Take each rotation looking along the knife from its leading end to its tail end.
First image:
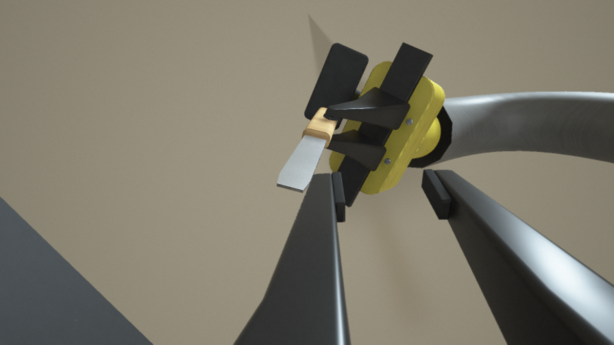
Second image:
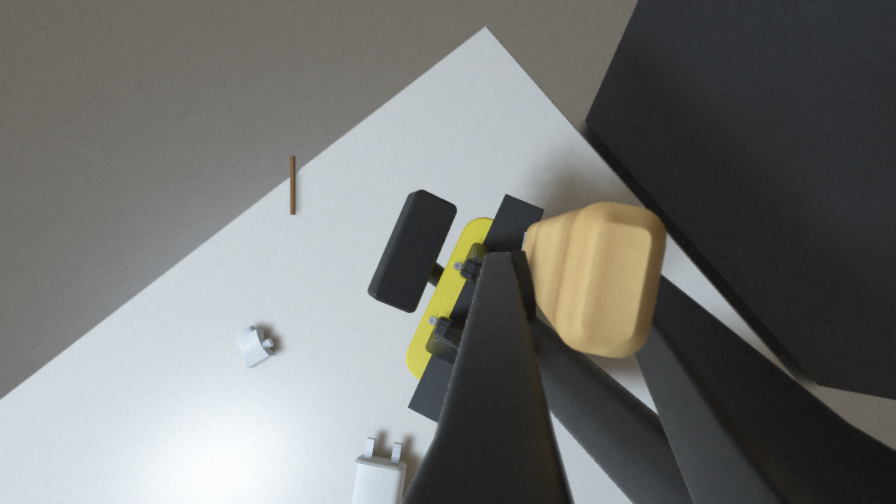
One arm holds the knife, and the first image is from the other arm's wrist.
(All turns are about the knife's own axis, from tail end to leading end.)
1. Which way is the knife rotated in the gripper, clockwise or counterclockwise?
counterclockwise
